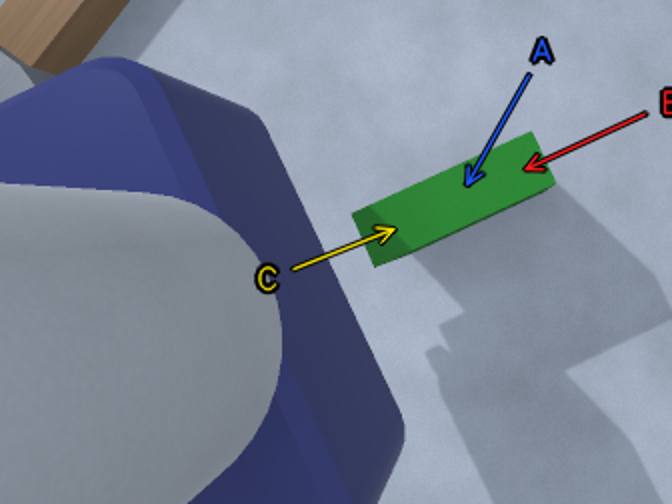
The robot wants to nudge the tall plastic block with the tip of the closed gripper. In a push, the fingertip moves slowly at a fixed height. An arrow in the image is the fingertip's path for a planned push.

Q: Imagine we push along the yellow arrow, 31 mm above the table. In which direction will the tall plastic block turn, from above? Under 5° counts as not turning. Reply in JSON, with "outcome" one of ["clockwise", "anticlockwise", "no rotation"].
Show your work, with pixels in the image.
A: The push goes from (293, 269) to (393, 229).
In the image, it goes mostly right.
The center of mass is at (462, 201).
The push's line passes through the center of mass.
Pushing right, through the center of mass, slides it with almost no turn.
Answer: {"outcome": "no rotation"}
